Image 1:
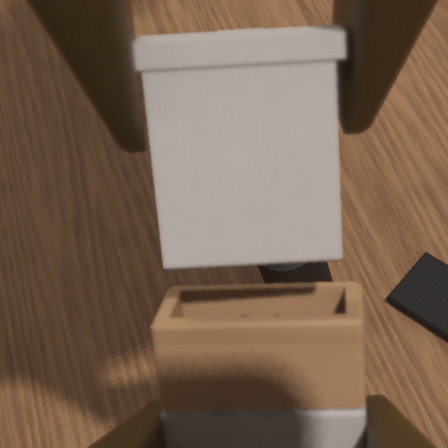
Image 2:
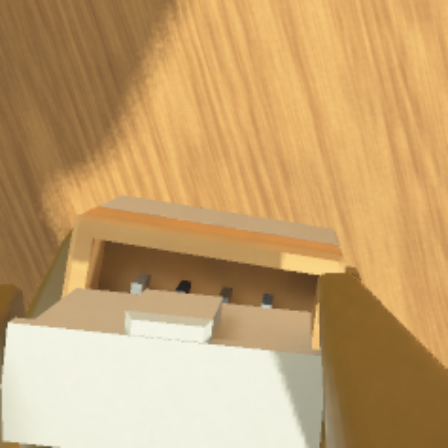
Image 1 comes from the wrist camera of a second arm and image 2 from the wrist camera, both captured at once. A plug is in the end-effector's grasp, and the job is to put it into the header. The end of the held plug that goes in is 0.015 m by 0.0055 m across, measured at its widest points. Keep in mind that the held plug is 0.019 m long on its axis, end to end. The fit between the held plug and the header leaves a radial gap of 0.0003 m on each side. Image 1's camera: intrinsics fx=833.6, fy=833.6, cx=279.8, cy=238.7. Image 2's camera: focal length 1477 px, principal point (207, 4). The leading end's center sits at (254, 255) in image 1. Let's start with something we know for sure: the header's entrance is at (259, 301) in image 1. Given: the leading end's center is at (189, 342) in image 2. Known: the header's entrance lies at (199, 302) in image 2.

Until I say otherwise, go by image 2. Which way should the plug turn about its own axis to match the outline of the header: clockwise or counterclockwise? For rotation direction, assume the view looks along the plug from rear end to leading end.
Clockwise
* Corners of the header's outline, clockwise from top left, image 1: (180, 290), (345, 286), (346, 313), (168, 318)
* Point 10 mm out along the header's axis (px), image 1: (252, 196)
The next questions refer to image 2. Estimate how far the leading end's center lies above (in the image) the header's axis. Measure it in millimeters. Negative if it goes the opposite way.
-1.9
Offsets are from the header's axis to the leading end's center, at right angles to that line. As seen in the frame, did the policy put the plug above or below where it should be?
Below
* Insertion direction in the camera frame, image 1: [0.05, 0.94, 0.34]
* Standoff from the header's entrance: 5.3 mm
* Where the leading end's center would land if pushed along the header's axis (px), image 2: (194, 330)
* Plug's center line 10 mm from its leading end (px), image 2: (175, 369)
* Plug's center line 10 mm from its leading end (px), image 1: (246, 142)
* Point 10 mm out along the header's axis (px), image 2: (188, 323)
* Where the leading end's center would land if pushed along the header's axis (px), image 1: (257, 310)
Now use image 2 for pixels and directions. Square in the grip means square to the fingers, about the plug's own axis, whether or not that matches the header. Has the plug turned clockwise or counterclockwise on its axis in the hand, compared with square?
Clockwise
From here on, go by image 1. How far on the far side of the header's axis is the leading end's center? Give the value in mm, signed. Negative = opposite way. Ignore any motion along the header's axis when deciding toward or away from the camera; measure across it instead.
-1.9
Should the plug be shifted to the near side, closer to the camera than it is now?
No
